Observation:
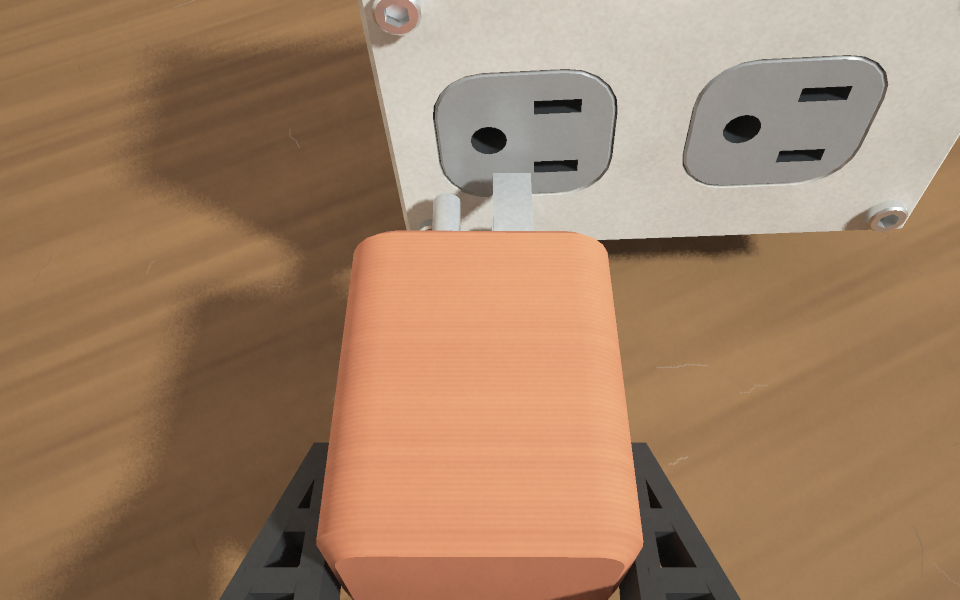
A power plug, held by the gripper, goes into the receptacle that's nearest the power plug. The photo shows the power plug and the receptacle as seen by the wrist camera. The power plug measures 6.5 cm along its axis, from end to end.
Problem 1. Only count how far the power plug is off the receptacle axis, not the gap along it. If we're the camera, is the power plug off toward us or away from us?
away from us

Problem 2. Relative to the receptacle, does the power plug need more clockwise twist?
No.

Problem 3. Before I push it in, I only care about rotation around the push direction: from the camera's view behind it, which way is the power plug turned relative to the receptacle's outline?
Clockwise

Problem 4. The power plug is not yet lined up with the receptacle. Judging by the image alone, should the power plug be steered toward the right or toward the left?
Toward the right

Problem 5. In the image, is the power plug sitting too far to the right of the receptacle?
No

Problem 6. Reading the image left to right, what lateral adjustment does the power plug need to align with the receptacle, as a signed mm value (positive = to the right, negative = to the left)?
+8 mm
